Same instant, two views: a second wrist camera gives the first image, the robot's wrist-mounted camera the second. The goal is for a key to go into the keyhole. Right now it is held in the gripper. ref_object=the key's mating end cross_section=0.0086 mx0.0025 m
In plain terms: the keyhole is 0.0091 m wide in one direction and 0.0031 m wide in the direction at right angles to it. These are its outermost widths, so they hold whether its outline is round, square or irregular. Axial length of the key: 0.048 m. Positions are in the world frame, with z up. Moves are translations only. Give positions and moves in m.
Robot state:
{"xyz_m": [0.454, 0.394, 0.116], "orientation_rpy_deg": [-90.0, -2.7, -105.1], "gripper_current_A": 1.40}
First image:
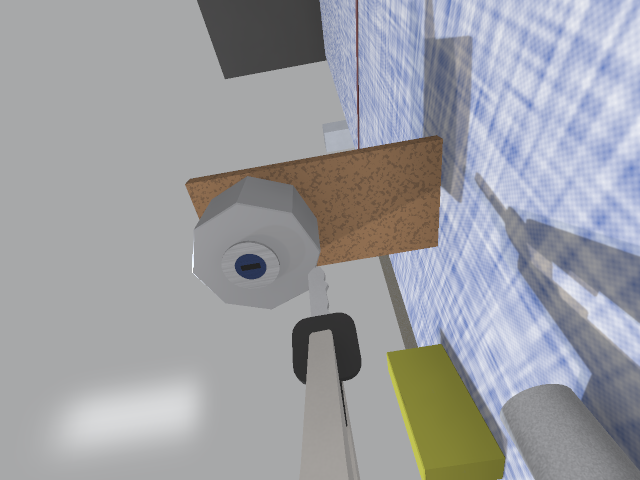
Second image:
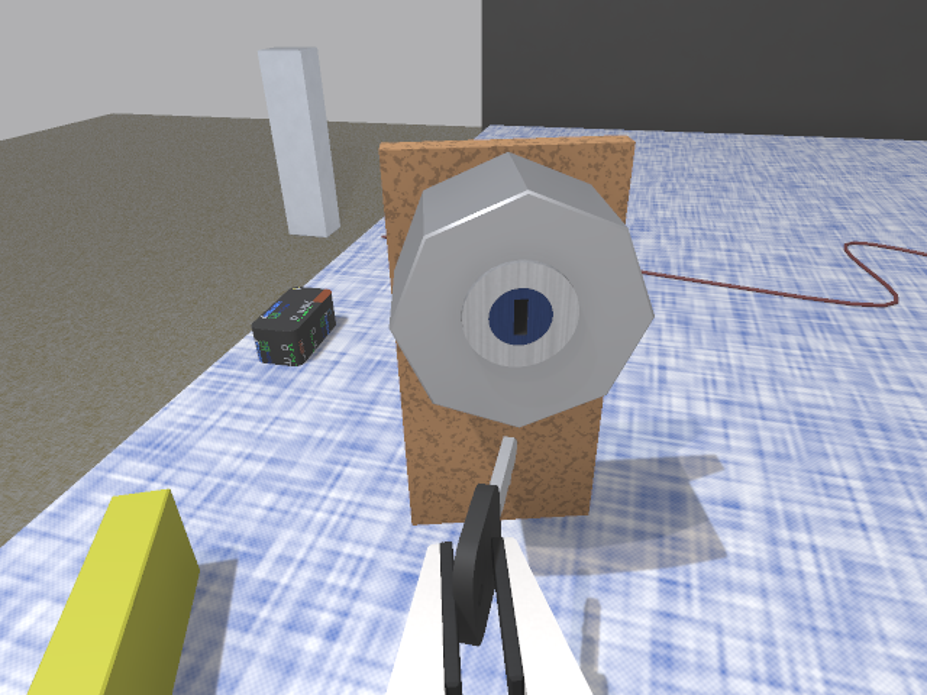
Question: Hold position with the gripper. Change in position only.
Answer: [0.000, 0.000, 0.000]
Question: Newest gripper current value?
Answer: 1.40 A
